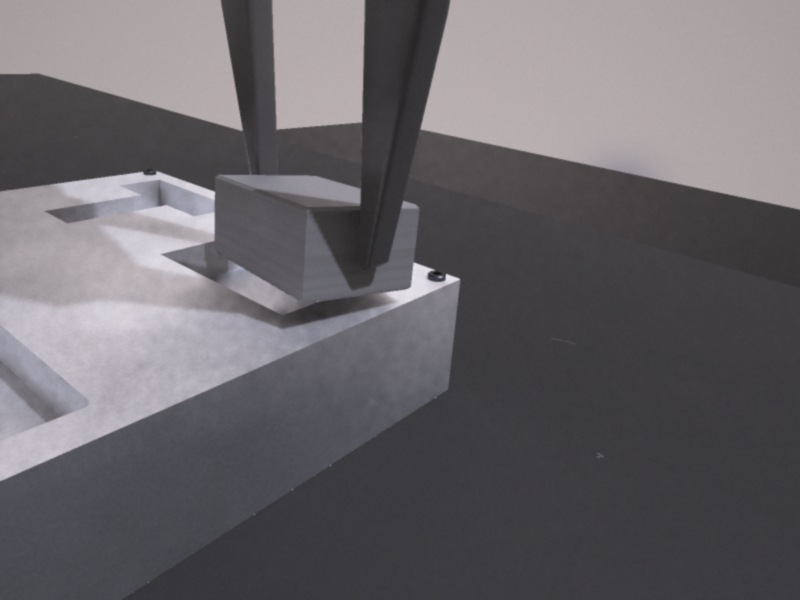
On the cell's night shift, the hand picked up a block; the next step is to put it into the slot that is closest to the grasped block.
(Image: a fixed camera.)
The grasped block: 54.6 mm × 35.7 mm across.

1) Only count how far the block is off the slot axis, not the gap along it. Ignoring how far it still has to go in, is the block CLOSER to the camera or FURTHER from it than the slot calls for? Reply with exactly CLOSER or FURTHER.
CLOSER

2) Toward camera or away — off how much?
16.5 mm toward the camera.

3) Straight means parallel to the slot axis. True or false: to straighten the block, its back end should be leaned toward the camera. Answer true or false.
true

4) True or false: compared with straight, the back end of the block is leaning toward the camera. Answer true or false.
false

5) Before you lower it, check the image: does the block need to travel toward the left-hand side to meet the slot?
Yes

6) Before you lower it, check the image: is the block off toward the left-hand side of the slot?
No

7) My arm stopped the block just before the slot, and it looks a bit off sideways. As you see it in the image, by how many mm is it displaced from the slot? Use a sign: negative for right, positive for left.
-10.9 mm

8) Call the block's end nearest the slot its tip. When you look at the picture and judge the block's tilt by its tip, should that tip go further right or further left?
The tip should go further right.

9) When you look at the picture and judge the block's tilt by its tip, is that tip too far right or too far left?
The tip is too far left.

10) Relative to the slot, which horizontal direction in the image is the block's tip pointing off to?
Left
